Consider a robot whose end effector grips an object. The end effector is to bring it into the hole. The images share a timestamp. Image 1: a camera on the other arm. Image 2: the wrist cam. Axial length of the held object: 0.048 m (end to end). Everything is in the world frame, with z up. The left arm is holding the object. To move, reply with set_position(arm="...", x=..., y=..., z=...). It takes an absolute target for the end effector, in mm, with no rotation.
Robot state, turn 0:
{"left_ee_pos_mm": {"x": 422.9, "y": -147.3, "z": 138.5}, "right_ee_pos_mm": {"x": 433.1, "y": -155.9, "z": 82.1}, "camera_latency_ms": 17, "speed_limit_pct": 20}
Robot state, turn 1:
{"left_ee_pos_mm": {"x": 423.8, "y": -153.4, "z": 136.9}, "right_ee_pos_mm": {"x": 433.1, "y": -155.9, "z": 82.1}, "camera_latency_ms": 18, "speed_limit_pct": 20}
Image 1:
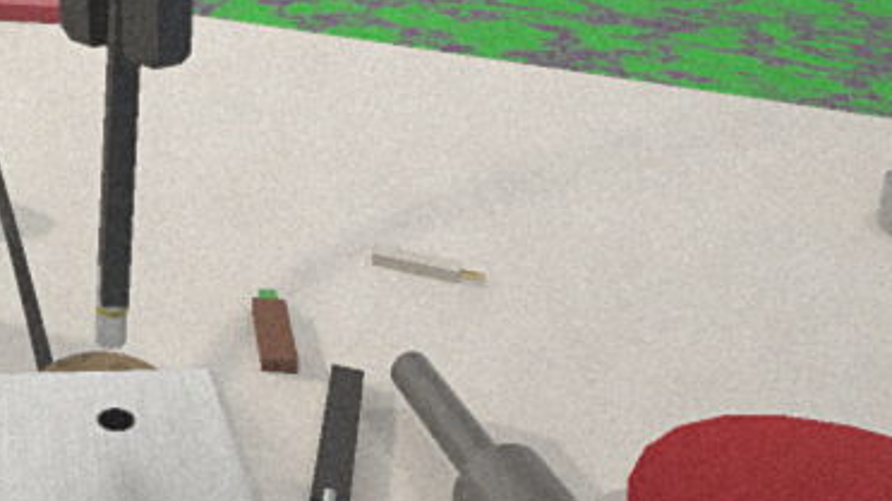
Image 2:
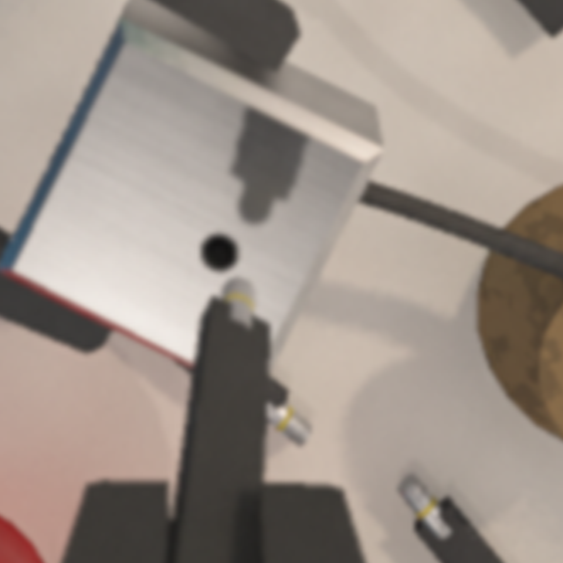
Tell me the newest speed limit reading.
20%
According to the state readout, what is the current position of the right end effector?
{"x": 433.1, "y": -155.9, "z": 82.1}
